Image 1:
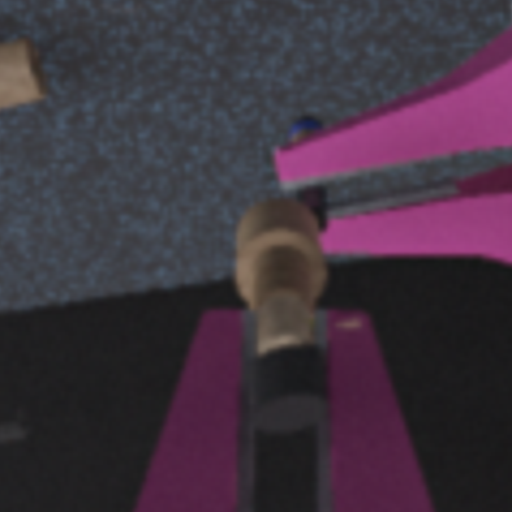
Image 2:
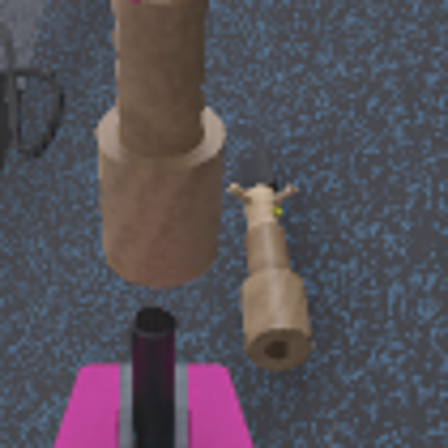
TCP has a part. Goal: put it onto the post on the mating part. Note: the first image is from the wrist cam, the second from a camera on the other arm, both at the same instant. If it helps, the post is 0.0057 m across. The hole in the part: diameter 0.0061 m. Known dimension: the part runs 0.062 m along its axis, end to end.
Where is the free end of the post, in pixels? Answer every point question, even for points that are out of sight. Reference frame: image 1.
(313, 223)
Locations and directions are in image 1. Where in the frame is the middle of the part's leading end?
(278, 235)
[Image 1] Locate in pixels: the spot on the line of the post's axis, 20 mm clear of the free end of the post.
(316, 264)
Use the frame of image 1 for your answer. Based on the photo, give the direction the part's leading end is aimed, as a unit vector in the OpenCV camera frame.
[-0.02, -0.42, 0.91]
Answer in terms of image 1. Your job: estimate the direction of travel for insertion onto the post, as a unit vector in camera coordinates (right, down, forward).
[0.01, -0.42, 0.91]
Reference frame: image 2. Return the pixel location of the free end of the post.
(153, 319)
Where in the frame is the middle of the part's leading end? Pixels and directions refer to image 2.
(161, 249)
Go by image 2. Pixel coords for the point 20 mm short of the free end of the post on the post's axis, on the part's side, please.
(152, 188)
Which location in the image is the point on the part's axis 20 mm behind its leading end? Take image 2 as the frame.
(160, 111)
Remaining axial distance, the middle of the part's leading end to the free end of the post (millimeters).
6 mm
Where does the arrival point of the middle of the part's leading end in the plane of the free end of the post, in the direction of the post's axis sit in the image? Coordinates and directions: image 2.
(161, 286)
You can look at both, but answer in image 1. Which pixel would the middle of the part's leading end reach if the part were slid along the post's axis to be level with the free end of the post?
(278, 223)
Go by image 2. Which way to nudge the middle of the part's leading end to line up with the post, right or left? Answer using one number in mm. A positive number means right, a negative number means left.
-1
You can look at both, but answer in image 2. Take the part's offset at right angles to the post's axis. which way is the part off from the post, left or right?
right
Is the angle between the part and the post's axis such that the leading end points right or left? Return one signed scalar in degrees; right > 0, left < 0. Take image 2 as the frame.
0
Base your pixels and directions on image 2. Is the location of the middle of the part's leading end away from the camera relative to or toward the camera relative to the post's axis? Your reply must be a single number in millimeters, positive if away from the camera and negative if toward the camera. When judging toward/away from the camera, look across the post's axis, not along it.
+6
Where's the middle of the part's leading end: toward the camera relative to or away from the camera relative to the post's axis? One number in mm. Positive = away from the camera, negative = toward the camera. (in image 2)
+6
